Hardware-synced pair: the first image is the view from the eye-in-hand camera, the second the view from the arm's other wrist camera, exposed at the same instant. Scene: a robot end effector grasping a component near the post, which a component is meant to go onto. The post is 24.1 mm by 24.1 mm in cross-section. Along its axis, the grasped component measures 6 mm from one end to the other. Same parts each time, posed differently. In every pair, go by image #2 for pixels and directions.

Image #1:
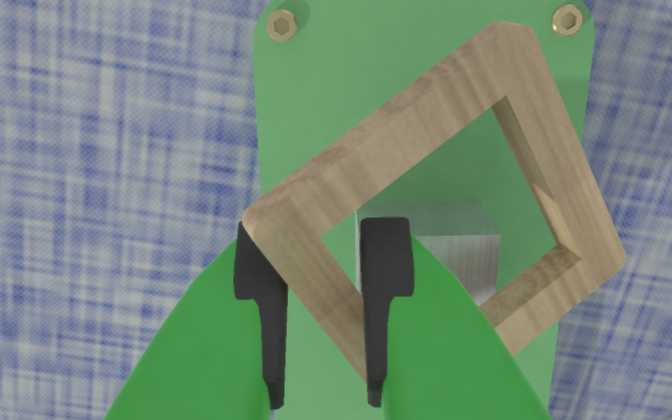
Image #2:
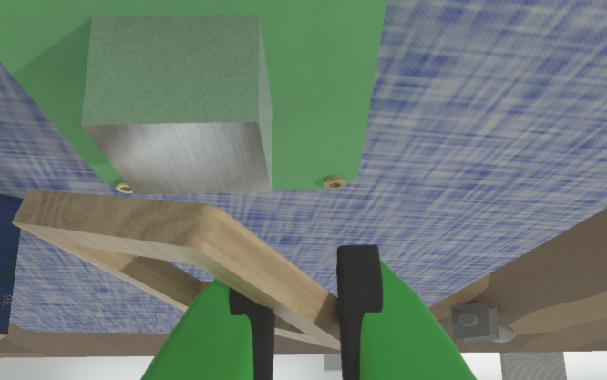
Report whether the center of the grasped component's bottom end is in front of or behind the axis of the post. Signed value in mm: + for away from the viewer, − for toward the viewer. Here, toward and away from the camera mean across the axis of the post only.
16.3

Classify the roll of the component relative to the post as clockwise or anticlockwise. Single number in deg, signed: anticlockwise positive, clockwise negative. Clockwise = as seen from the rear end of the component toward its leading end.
31

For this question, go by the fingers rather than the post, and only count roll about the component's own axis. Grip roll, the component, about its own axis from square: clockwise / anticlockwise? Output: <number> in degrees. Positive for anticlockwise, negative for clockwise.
31

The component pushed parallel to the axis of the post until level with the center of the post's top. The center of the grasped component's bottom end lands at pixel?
(206, 203)

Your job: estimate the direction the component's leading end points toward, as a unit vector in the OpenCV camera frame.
[0.32, -0.91, 0.26]

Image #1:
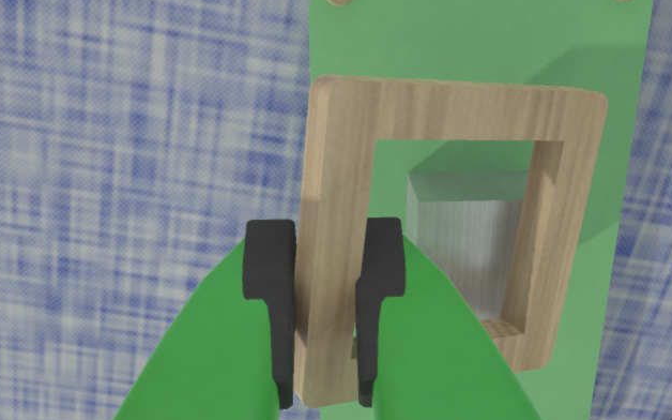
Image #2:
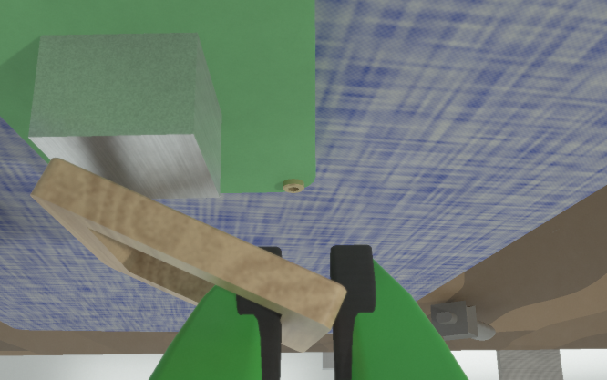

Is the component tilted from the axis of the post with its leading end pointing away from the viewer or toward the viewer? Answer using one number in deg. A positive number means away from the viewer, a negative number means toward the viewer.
-7

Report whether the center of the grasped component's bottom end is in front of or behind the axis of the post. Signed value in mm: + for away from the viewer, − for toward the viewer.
7.9

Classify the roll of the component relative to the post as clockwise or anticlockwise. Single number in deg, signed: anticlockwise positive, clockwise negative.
-7

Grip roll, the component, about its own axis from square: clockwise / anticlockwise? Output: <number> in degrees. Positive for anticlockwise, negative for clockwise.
-7

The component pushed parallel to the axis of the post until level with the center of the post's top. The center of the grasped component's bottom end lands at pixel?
(212, 195)

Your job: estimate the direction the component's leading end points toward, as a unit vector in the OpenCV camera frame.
[0.40, -0.89, 0.24]

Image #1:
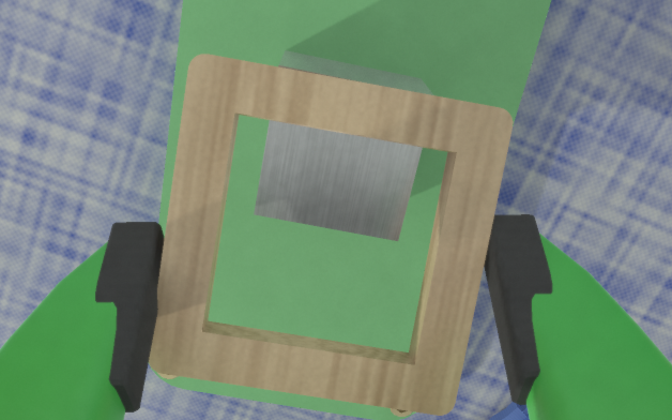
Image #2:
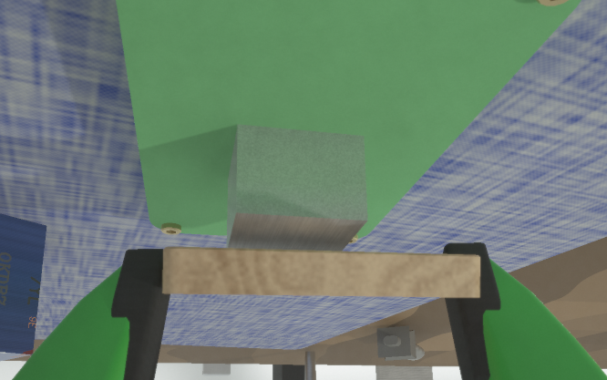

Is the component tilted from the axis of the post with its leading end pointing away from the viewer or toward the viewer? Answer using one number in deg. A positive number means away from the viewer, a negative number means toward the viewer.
-15

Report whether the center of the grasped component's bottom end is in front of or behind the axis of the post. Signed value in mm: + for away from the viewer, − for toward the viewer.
-10.5

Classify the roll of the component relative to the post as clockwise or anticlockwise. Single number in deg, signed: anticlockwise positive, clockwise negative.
1

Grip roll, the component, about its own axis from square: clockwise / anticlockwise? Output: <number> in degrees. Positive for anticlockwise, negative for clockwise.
-11

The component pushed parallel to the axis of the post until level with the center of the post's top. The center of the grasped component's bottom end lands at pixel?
(303, 219)

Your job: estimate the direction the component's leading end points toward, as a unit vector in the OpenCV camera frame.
[0.02, -1.00, 0.02]

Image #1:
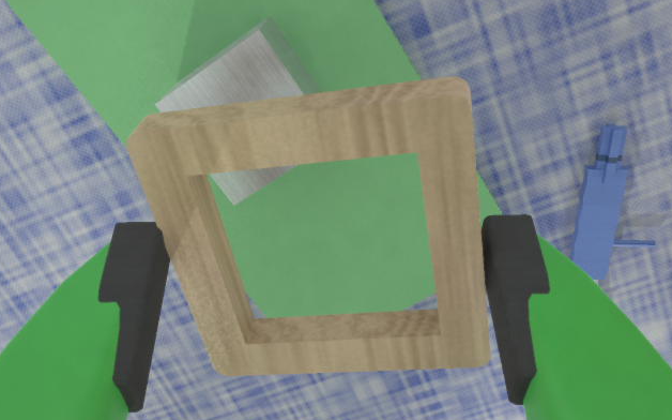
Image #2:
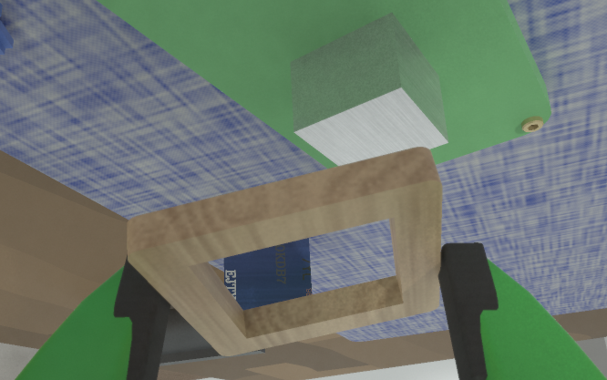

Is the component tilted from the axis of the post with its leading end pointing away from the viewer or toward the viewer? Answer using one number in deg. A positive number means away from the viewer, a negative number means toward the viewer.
9

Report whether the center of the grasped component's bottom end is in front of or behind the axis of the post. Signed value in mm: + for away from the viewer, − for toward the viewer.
-10.5

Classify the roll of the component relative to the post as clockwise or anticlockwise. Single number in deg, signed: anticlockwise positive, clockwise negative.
-24

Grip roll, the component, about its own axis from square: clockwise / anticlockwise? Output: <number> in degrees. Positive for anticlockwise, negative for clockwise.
10

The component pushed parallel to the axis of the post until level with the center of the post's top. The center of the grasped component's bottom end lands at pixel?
(296, 115)

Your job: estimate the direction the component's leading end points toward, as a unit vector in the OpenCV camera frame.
[-0.16, -0.87, 0.47]

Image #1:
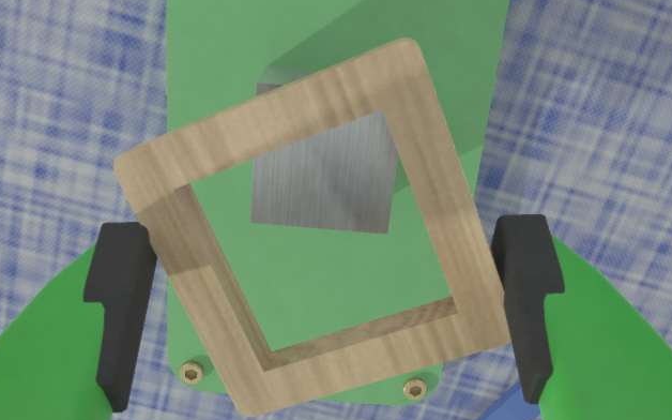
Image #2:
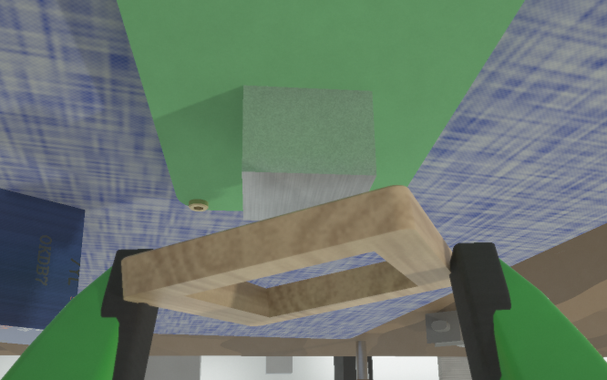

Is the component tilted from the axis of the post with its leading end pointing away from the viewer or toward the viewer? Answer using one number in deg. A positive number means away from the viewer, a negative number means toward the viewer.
-1

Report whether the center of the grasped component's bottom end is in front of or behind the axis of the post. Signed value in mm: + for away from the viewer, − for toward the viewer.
-7.8

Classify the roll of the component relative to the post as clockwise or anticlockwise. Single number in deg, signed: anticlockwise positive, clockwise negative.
28

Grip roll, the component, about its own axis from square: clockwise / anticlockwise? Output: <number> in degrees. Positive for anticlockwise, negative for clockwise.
21

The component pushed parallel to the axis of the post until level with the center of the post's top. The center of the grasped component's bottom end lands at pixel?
(305, 183)

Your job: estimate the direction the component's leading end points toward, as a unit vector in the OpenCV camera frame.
[-0.14, -0.96, 0.24]

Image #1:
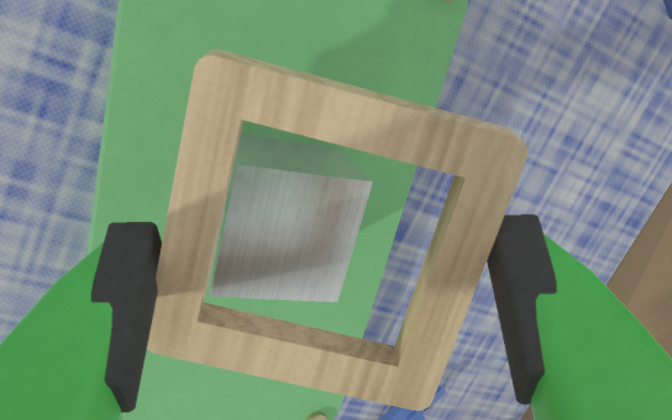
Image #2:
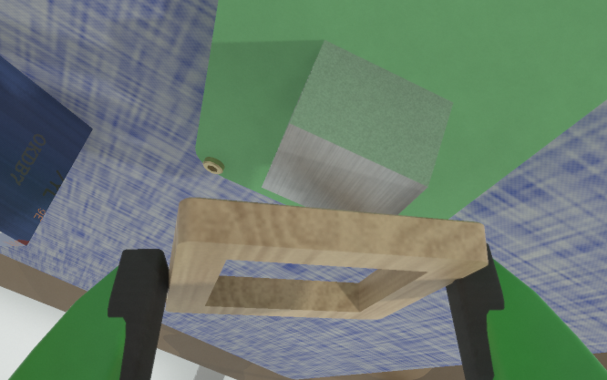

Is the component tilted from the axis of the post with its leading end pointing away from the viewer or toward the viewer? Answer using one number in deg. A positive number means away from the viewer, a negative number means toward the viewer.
-4

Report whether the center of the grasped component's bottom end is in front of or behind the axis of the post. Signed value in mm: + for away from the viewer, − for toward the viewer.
6.3

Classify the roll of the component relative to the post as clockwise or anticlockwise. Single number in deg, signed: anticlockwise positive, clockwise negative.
-1

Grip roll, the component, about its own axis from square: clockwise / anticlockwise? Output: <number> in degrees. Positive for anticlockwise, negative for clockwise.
-16

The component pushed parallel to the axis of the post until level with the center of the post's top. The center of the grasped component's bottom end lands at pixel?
(325, 200)

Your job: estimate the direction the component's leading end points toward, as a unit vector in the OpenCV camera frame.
[-0.02, -0.96, 0.27]
